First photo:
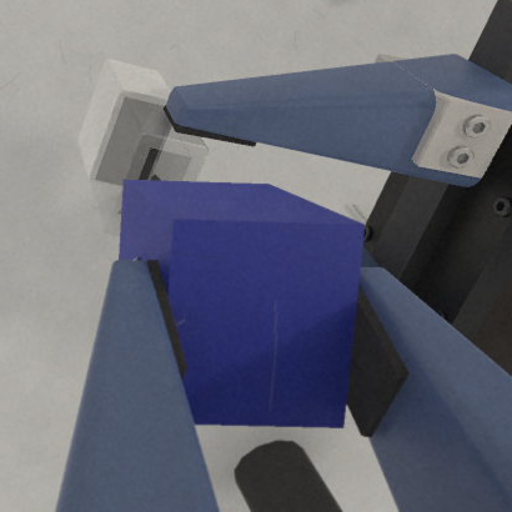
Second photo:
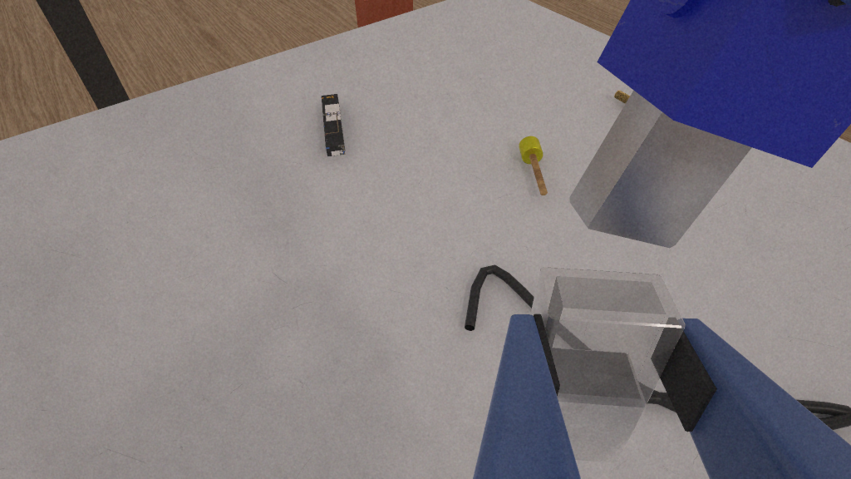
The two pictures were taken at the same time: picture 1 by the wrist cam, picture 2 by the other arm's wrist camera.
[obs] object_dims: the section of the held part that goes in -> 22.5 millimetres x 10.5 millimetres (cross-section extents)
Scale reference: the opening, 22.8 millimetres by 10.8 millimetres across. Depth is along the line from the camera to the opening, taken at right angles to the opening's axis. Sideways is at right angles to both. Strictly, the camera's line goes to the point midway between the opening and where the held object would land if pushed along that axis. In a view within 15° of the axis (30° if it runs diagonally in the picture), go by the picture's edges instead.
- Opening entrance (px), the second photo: (609, 294)
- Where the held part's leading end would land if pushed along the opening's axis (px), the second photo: (600, 284)
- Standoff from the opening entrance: 17.3 mm
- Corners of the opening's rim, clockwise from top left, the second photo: (556, 276), (651, 282), (666, 314), (563, 307)
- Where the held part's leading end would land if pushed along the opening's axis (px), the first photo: (140, 193)
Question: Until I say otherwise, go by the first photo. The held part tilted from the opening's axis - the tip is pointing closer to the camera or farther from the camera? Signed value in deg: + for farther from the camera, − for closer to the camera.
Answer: 16
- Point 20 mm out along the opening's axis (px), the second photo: (633, 224)
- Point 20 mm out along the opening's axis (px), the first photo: (174, 234)
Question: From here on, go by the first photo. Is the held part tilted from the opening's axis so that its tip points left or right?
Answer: Left
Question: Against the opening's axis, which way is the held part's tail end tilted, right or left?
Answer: Right
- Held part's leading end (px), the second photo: (619, 225)
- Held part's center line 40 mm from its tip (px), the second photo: (744, 43)
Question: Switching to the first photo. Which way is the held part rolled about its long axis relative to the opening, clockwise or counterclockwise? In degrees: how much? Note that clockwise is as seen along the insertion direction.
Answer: Counterclockwise, 12 deg
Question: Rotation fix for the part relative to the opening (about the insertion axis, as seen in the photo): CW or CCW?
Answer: CW
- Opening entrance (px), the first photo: (155, 192)
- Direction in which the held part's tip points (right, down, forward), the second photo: [-0.34, 0.78, 0.53]
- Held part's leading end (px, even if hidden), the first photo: (155, 229)
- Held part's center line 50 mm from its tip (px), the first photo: (232, 300)
